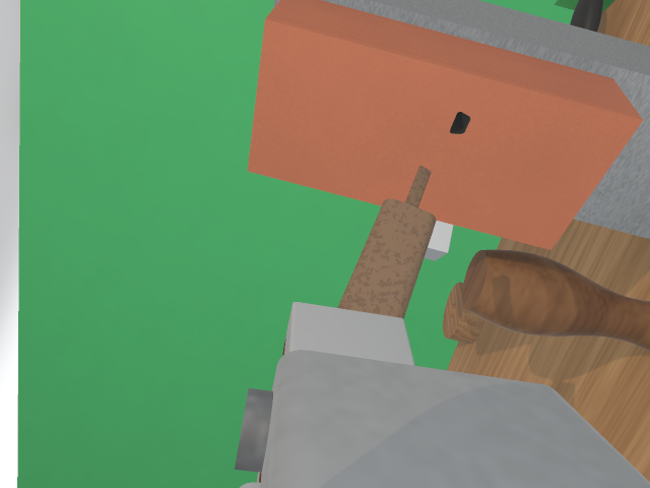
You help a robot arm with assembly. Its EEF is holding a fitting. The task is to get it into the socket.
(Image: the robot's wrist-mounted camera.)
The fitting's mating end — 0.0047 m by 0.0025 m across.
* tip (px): (422, 175)
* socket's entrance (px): (460, 124)
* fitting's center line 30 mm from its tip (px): (375, 298)
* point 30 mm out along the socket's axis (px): (469, 203)
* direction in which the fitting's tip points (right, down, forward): [0.36, -0.73, 0.58]
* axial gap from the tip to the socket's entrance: 20.4 mm
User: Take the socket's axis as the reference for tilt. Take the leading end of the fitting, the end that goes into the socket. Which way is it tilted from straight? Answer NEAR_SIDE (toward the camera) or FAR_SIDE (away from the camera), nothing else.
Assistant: NEAR_SIDE
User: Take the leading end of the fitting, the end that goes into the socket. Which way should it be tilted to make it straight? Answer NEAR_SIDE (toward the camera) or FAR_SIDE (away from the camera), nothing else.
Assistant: FAR_SIDE
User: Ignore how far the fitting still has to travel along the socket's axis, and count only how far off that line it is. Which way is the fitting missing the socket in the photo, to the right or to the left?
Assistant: It's missing it to the left.
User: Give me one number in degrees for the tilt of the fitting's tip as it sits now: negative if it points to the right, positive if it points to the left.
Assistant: -15°
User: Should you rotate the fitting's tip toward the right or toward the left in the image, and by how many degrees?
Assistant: Toward the left, 15°
